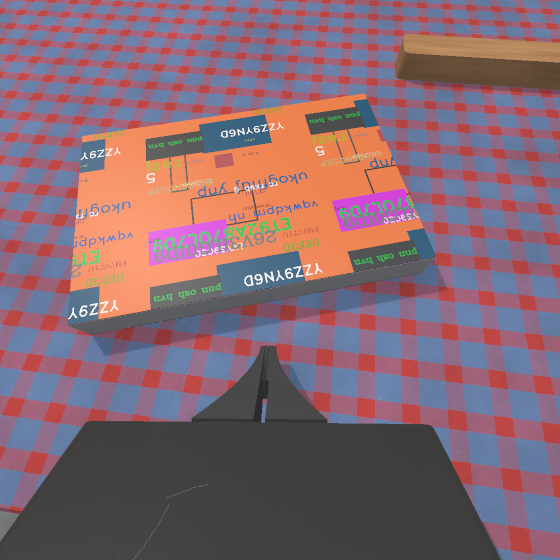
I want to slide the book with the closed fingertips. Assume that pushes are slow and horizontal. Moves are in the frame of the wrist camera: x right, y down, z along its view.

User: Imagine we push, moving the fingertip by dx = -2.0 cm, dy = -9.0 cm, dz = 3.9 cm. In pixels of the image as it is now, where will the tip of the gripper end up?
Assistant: (241, 211)

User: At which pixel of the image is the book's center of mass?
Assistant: (242, 201)

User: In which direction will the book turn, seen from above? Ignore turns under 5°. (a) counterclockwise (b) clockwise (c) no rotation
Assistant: c
